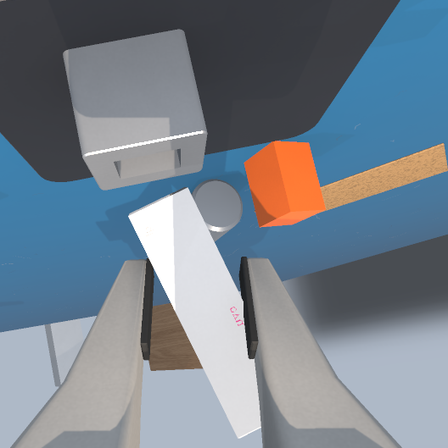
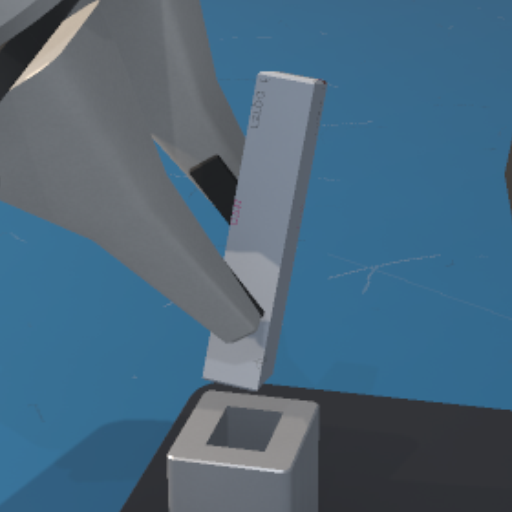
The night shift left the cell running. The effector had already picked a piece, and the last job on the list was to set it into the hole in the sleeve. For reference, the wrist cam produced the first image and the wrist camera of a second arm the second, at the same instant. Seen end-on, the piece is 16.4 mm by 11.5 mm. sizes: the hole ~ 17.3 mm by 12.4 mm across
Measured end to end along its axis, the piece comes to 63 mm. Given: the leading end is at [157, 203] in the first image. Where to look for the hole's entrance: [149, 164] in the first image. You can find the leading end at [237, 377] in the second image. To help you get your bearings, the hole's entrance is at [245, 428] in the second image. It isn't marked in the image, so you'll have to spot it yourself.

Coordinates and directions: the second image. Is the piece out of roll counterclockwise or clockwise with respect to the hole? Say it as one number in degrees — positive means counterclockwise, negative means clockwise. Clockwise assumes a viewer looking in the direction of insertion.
1

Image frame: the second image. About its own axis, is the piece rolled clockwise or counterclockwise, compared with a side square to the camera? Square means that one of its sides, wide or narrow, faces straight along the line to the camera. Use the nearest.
clockwise

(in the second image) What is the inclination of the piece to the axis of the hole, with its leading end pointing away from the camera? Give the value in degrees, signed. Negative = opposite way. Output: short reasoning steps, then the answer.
If it were straight, the piece would be seen about 63° from end-on
It's seen about 76° from end-on
Its rear end leans 76 - 63 = 13° away from the camera, so its leading end points towards the camera
Final answer: -13

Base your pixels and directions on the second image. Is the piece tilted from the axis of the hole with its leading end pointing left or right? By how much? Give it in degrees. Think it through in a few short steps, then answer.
Leading end at [237, 377]
50 mm back along its center line: [282, 139]
If it were straight, that would be at [235, 146]
The difference has a component of 47.7 px right
At about 5.06 px/mm, that's 47.7 / 5.06 = 9.4 mm
Its rear end leans asin(9.4 / 50) = 11° that way, so its leading end points left
Final answer: left, 11°
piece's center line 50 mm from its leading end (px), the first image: [241, 374]
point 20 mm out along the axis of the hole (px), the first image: [164, 236]
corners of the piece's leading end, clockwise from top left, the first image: [129, 213], [184, 186], [183, 194], [132, 219]
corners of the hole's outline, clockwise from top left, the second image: [227, 406], [283, 412], [264, 451], [205, 444]
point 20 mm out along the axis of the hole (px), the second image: [244, 340]
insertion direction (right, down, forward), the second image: [0.02, 0.94, 0.33]
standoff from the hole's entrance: 11.4 mm
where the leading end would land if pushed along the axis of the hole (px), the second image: [238, 427]
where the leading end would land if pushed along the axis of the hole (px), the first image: [148, 162]
